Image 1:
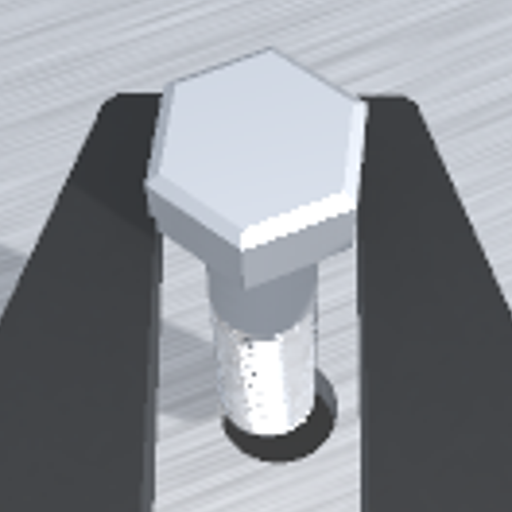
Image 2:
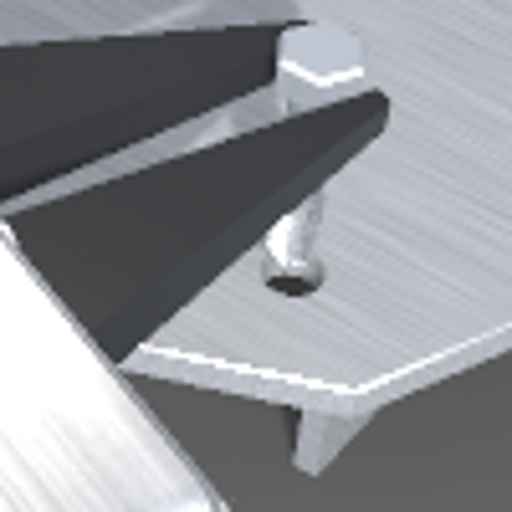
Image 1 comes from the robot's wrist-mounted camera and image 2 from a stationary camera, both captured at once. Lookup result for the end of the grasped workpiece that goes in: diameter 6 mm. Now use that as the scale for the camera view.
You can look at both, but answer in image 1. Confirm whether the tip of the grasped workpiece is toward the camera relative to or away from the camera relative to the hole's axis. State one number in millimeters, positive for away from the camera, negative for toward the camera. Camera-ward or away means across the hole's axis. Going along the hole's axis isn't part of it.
-0.3

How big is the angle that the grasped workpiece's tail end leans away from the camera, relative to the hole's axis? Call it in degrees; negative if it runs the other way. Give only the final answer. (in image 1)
1
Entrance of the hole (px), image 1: (278, 408)
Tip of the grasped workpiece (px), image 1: (267, 393)
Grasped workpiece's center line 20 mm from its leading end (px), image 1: (261, 252)
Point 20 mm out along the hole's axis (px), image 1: (278, 278)
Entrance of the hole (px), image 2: (292, 272)
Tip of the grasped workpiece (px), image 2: (290, 248)
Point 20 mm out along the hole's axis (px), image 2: (312, 150)
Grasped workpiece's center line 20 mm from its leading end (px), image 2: (310, 124)
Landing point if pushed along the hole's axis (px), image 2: (287, 269)
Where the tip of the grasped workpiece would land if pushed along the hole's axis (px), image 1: (268, 413)
